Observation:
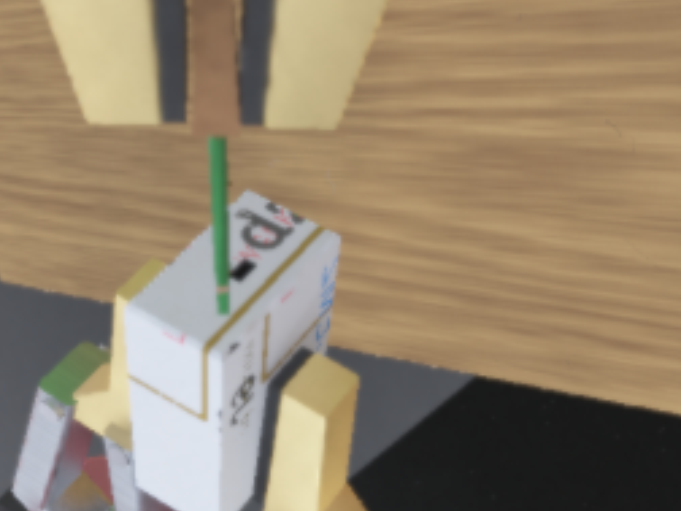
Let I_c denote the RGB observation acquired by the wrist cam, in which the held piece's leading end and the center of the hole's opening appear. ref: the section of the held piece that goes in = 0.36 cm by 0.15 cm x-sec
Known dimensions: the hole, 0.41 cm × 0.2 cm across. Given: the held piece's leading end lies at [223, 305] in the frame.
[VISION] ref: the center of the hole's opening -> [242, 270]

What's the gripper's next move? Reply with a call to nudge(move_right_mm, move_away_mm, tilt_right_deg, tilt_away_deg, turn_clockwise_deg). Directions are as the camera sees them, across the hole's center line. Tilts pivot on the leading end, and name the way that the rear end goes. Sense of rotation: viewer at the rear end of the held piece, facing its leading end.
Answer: nudge(2.3, 15.3, 2, 6, 35)
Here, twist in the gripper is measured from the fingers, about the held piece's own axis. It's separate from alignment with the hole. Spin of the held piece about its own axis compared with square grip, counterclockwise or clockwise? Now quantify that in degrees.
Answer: Hard to tell from this view: somewhere between 6° clockwise and 28° counterclockwise. I'd look again from closer, or from another side.
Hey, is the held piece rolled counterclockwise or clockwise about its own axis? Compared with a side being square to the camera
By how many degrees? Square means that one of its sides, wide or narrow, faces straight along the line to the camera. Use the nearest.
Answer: Can't tell exactly from this view: probably between 26° clockwise and 8° counterclockwise. I'd look again from closer, or from another side.
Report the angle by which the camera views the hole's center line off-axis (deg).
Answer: 44
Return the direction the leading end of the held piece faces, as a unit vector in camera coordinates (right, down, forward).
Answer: [-0.01, 0.53, 0.85]
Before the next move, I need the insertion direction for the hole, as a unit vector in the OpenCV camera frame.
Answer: [-0.05, 0.61, 0.79]
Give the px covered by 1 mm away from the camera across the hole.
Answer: 5.2
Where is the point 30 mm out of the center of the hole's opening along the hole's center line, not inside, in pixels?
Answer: [249, 91]
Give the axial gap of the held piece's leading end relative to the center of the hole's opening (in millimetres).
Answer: 9
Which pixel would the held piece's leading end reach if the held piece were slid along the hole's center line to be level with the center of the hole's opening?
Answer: [222, 354]
